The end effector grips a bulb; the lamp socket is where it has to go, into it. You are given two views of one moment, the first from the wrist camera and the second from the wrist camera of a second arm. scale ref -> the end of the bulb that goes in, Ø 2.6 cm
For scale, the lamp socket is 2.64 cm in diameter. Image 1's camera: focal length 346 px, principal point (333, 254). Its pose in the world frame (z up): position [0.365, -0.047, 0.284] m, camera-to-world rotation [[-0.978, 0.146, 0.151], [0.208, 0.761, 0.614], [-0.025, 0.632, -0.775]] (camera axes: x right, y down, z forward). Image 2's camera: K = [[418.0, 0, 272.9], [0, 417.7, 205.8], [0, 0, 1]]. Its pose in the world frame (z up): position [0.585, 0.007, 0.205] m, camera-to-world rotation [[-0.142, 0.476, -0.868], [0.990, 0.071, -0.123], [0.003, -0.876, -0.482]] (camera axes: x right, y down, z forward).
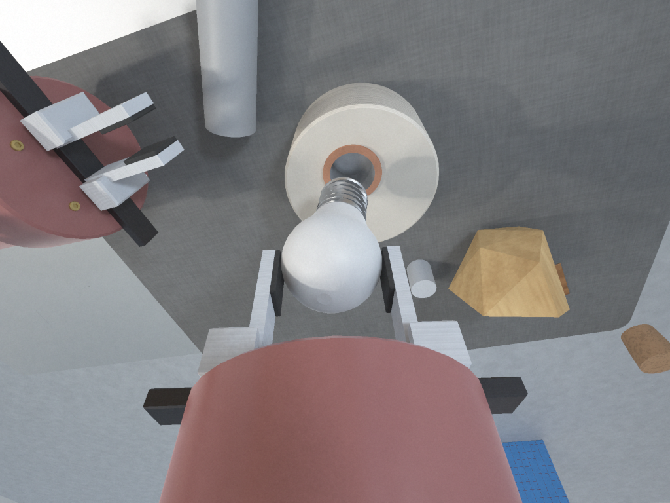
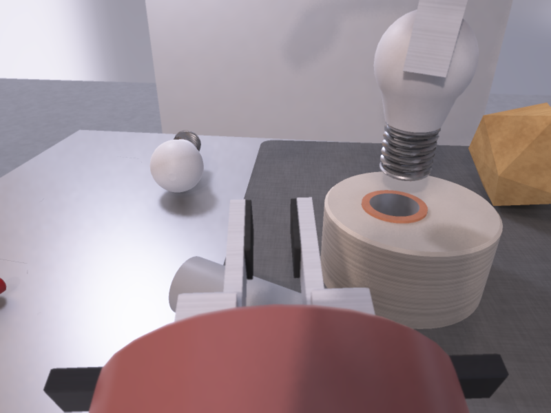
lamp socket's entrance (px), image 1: (352, 174)

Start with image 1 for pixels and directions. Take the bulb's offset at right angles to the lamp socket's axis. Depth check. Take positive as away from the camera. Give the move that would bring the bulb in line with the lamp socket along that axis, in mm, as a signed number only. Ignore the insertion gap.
-2.1

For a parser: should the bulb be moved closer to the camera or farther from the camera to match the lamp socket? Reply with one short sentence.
It should be moved closer to the camera.

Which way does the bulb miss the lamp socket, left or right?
left
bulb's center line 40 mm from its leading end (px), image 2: (418, 91)

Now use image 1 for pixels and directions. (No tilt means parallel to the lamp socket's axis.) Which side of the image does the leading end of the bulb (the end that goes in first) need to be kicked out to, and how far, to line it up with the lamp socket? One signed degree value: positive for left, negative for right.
5.9°
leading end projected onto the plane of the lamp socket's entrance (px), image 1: (344, 177)
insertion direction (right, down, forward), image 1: [0.02, -0.63, 0.77]

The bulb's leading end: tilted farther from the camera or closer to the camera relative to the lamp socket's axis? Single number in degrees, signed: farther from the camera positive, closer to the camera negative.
-0.6

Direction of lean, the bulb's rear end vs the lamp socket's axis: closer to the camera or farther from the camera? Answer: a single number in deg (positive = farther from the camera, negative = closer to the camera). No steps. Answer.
0.6
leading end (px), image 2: (404, 169)
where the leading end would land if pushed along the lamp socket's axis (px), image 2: (397, 208)
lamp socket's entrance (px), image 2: (394, 204)
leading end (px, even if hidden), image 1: (344, 197)
